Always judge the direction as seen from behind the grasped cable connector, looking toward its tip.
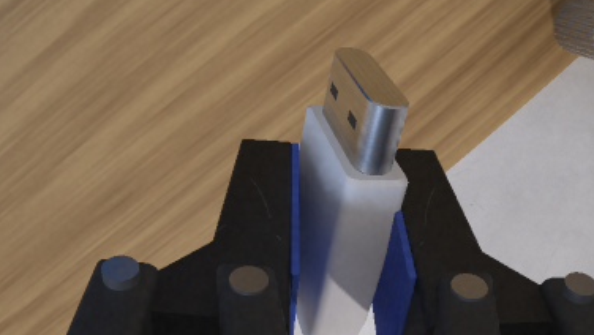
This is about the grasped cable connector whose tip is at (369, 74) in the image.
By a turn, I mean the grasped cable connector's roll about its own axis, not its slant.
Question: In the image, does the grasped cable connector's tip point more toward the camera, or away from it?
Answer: toward
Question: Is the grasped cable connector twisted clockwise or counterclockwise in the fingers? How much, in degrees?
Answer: clockwise, 13°
